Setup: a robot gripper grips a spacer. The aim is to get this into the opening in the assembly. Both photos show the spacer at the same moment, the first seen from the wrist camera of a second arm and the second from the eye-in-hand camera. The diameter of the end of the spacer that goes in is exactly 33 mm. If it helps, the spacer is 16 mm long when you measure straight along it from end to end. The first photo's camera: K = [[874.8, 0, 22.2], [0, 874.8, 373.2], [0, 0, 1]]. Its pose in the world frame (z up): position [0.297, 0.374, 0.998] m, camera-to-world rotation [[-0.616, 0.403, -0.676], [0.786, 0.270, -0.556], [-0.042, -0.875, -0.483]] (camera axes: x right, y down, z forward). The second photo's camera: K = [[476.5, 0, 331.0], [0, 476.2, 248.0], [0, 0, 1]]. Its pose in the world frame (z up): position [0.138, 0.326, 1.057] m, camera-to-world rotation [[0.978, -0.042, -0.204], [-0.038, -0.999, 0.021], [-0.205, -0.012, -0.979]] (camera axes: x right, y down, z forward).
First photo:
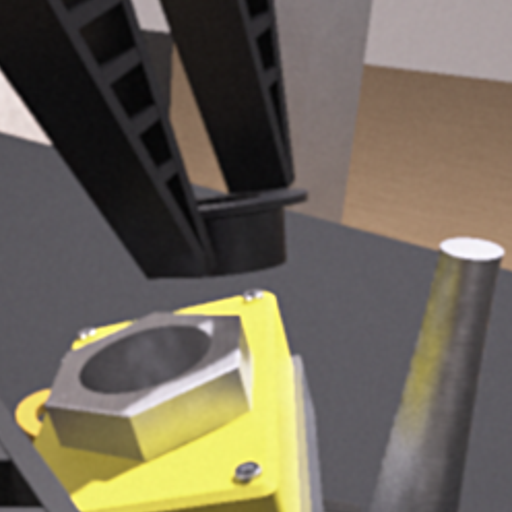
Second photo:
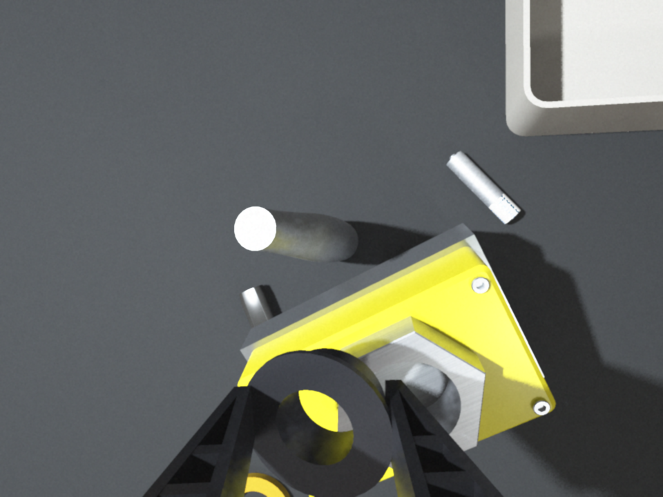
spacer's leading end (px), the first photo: (218, 266)
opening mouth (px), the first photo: (143, 357)
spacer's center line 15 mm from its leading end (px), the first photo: (214, 206)
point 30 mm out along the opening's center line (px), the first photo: (107, 248)
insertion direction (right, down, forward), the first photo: [0.34, 0.86, 0.39]
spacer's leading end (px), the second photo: (333, 398)
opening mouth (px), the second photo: (409, 407)
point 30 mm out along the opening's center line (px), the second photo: (420, 471)
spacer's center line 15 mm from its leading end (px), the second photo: (315, 425)
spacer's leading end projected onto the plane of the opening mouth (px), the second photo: (335, 376)
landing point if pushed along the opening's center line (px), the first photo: (231, 311)

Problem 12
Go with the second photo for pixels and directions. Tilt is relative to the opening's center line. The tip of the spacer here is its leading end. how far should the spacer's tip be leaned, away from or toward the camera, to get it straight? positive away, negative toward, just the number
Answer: -3°

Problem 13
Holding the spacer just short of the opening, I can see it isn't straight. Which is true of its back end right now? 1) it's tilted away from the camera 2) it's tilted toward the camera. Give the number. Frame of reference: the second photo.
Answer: 2

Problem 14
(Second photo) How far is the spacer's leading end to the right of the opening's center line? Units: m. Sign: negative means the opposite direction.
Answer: -0.0241

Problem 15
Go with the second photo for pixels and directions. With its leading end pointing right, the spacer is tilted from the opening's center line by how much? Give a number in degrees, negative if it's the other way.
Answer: 16

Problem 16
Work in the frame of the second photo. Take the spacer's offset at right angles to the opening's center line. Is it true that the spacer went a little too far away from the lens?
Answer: No

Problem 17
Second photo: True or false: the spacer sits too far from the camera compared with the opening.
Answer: False
